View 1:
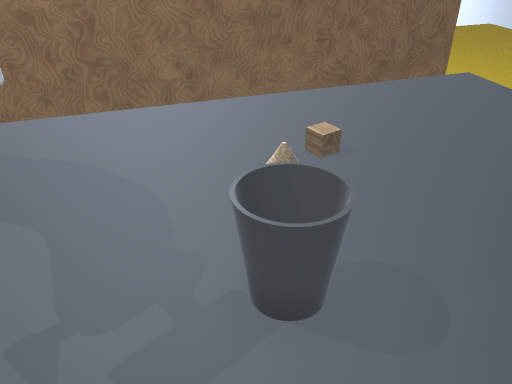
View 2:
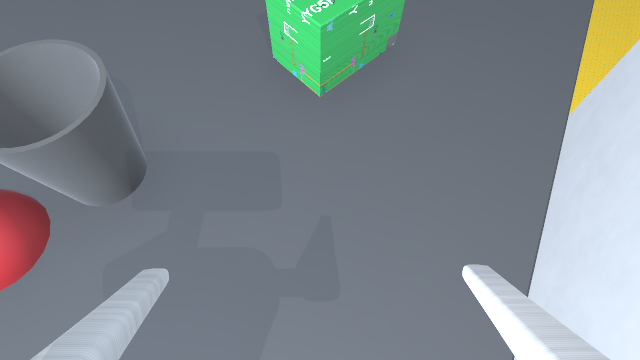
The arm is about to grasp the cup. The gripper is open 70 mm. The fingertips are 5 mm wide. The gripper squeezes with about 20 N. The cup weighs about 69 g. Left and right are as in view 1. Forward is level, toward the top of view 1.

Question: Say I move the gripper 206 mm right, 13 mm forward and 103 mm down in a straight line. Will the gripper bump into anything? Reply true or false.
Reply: true
